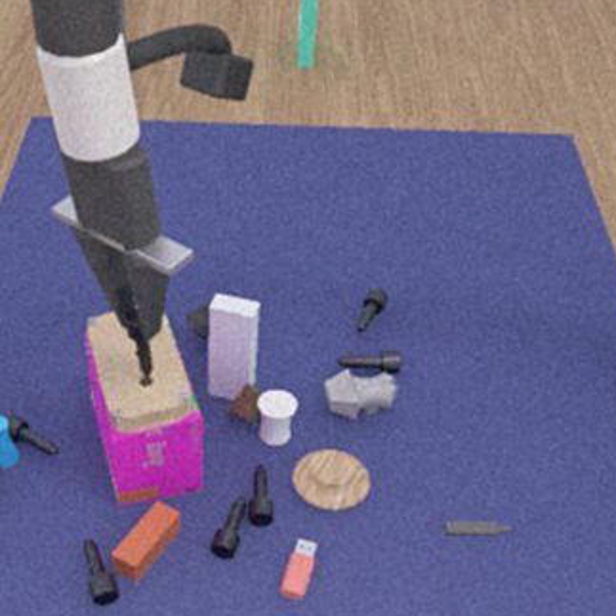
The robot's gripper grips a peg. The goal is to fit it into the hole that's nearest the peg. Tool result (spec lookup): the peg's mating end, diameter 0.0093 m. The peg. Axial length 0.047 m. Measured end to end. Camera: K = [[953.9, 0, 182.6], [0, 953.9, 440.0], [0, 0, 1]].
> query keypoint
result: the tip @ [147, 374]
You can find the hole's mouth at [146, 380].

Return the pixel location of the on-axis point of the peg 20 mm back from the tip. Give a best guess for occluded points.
[143, 350]

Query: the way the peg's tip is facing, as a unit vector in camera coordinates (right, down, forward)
[0.10, 0.72, 0.69]

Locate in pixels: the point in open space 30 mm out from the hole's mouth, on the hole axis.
[138, 347]

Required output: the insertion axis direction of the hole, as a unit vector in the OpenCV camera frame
[0.13, 0.65, 0.75]

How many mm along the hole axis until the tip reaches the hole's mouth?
3.3 mm

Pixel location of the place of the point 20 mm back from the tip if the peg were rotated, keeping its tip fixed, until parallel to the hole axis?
[142, 352]

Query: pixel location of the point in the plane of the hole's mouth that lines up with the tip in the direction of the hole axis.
[148, 378]

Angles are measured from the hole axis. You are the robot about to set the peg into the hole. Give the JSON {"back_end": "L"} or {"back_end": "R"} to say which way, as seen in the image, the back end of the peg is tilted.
{"back_end": "R"}

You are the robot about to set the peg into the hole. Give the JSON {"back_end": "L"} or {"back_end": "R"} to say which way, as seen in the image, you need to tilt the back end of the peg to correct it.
{"back_end": "L"}

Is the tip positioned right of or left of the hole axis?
Right
